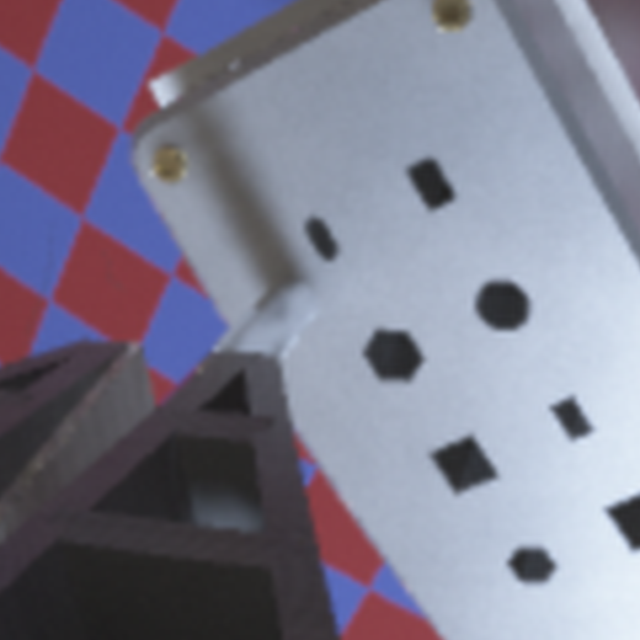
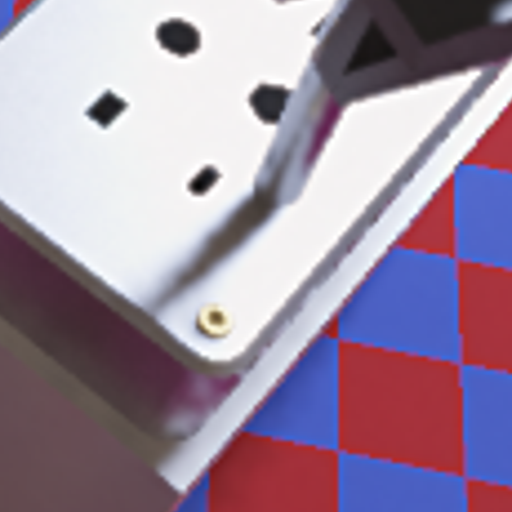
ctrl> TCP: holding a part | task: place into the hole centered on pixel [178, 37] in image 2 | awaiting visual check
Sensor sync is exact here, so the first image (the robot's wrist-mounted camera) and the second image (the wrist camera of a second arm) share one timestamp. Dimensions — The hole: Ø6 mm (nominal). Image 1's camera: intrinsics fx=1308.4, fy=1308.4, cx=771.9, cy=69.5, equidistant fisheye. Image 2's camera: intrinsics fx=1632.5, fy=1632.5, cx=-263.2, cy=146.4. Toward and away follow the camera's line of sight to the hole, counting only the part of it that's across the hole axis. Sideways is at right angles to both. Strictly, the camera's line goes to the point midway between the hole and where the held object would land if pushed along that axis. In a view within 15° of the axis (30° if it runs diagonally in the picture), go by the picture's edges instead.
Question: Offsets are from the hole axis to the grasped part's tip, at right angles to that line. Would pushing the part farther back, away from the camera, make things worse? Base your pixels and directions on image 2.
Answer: No
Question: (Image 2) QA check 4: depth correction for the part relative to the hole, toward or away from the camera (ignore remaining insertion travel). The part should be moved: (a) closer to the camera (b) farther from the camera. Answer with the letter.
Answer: b
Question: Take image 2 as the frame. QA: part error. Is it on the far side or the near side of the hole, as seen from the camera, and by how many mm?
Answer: Near side, 14.0 mm
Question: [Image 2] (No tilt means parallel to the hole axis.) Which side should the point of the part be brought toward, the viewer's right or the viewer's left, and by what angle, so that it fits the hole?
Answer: The viewer's left, 4°
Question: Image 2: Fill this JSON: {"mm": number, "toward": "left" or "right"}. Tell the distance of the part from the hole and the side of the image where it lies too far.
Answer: {"mm": 17.9, "toward": "right"}
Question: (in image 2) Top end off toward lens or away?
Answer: toward
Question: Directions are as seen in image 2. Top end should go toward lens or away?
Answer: away
